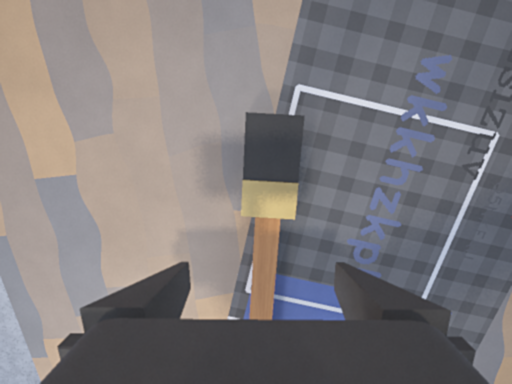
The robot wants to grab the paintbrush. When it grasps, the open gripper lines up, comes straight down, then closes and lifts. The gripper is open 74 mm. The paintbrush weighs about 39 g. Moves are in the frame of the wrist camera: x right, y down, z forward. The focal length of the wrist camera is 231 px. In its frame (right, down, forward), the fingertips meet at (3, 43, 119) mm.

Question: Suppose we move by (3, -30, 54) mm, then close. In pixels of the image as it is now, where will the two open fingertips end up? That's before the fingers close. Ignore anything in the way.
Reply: (214, 209) and (313, 208)

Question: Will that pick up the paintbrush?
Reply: Yes.
